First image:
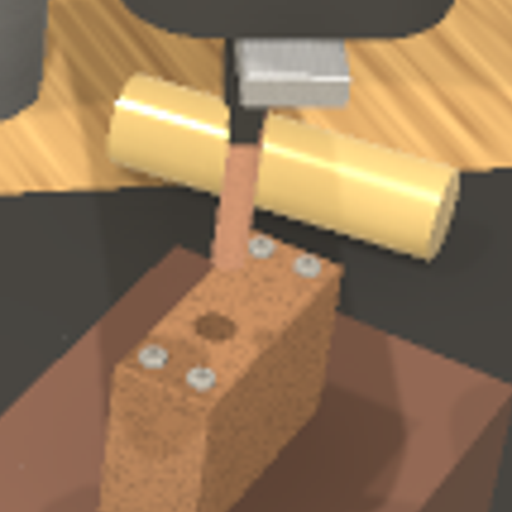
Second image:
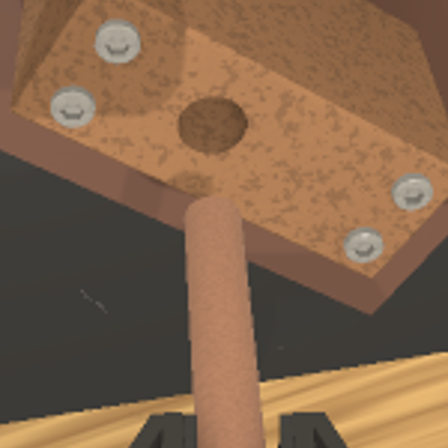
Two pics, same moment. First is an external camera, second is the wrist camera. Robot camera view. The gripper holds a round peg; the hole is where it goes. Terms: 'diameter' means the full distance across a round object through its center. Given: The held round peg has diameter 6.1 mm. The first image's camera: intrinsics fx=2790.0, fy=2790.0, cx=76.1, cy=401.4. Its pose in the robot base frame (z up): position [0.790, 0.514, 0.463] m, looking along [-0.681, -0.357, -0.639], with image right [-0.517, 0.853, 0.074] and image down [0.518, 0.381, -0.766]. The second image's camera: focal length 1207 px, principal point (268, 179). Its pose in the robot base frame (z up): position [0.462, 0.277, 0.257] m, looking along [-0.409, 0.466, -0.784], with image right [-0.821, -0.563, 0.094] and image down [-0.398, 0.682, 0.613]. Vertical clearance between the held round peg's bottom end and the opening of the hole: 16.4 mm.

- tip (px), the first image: (228, 261)
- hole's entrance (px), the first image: (215, 327)
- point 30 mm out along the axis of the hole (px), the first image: (232, 198)
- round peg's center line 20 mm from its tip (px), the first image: (241, 172)
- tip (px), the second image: (212, 218)
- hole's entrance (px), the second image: (212, 125)
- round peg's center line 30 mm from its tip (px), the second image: (229, 436)
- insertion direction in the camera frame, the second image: [-0.09, -0.61, 0.78]
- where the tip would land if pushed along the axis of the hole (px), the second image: (204, 129)
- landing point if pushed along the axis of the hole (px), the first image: (218, 330)
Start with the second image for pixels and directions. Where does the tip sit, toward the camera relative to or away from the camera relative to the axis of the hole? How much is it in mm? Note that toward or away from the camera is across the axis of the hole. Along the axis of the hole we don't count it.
away, 0.5 mm
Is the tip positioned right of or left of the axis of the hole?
left
